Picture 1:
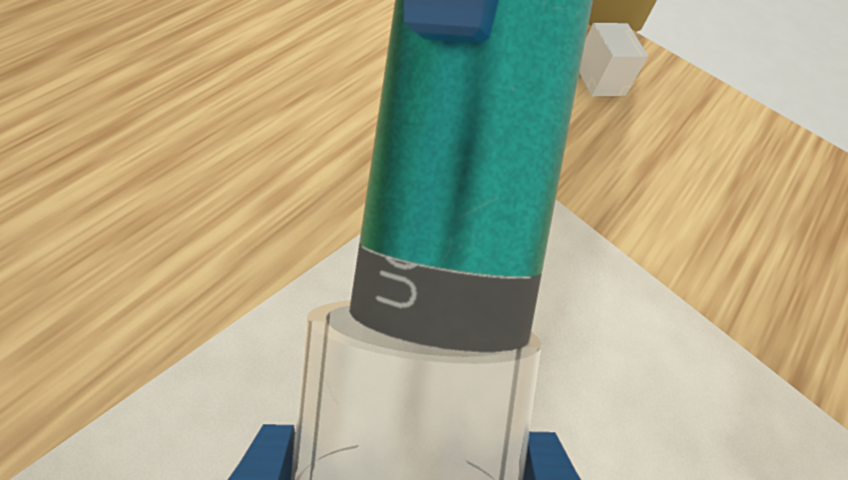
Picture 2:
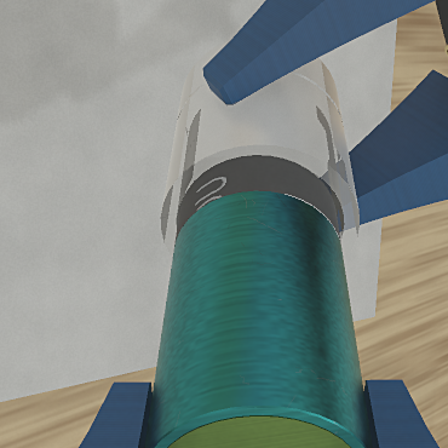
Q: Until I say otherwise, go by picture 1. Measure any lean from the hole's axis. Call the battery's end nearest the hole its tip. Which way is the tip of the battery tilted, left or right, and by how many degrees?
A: Left, 2 degrees
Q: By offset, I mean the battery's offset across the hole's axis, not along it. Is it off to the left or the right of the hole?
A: right
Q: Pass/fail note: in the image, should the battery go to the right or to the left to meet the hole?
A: To the left
